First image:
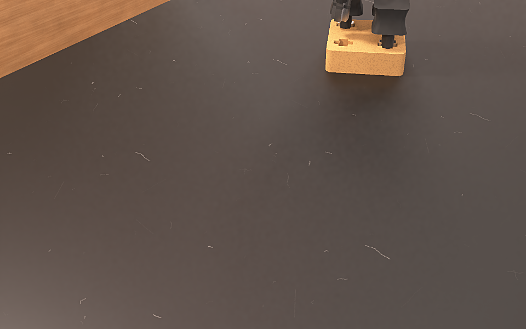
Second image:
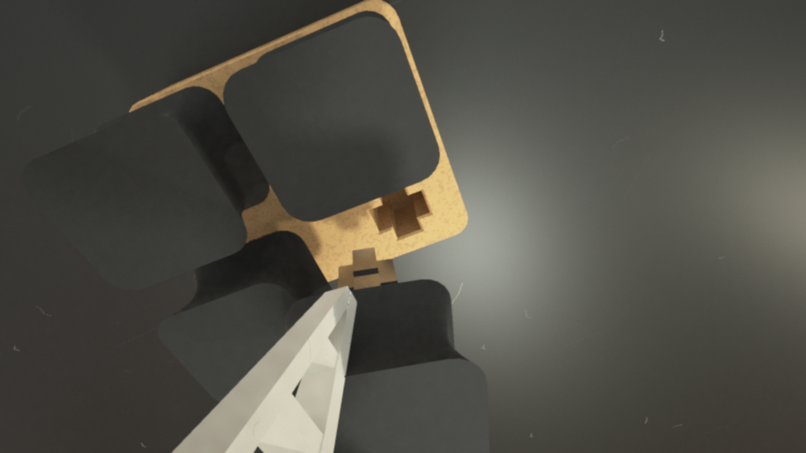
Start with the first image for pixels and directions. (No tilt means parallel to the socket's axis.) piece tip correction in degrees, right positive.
4.9

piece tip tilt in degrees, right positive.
-4.9

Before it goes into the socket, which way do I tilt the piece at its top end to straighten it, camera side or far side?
Far side

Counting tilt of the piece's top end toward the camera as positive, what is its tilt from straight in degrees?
5.1°

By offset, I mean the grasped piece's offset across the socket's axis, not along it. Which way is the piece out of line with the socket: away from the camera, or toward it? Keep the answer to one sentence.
It is out of line away from the camera.

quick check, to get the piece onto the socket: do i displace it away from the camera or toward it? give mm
toward the camera, 14 mm

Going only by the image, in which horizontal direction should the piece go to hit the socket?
Rightward

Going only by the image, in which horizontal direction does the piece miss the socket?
Leftward

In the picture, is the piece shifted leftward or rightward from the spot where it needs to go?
It's shifted leftward.

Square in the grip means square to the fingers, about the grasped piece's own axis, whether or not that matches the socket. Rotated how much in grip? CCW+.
-15.9°

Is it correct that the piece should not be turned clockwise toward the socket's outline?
Yes

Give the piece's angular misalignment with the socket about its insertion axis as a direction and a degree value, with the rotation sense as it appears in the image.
clockwise 15.7 deg

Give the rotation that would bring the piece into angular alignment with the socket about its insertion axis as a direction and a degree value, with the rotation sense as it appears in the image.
anticlockwise 15.7 deg
